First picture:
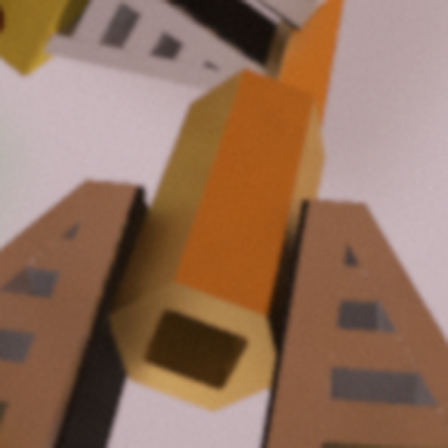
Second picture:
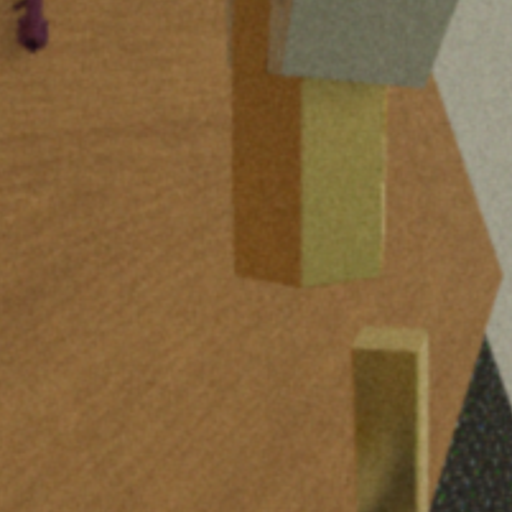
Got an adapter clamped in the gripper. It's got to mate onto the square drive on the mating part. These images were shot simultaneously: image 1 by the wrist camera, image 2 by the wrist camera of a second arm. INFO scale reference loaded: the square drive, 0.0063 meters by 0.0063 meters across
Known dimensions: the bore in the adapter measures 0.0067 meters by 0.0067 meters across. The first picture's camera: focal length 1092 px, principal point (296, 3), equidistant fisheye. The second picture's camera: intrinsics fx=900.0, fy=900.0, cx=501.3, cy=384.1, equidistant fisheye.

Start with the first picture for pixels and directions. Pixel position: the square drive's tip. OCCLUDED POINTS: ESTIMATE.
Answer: (280, 148)
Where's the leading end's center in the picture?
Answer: (258, 128)
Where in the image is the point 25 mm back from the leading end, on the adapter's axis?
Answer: (207, 307)
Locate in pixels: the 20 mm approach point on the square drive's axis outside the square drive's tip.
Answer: (251, 272)
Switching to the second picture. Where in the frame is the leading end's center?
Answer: (311, 267)
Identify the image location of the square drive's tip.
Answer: (390, 338)
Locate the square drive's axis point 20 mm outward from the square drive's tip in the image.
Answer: (391, 120)
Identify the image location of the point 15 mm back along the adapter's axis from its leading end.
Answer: (312, 92)
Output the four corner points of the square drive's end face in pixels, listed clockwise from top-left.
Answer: (363, 326), (429, 329), (419, 351), (349, 347)
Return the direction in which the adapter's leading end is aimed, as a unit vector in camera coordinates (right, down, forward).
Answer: [-0.05, 0.93, 0.37]
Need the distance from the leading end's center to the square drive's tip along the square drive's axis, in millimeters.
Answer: 7.7 mm
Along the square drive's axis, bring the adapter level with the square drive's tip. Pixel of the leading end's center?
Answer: (314, 351)
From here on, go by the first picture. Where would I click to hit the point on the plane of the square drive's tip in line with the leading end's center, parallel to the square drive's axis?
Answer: (269, 86)
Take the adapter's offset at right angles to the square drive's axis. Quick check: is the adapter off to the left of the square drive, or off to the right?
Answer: It's off to the left.
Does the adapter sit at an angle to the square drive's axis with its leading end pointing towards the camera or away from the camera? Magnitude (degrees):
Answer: towards, 1°
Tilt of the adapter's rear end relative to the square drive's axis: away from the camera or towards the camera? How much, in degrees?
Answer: away, 1°
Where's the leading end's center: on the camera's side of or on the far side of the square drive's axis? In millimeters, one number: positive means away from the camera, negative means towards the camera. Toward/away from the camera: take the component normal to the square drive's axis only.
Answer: -7.2
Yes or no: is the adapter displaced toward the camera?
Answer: Yes
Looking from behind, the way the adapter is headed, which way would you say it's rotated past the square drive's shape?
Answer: Counterclockwise.
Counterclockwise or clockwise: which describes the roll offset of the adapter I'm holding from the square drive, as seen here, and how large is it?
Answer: Counterclockwise, 9°.
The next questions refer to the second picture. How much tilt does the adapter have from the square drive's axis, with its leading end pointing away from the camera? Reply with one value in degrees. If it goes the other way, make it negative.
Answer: 1
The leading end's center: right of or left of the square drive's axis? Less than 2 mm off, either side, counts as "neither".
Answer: left
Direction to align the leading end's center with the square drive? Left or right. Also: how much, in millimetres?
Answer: right, 6.9 mm
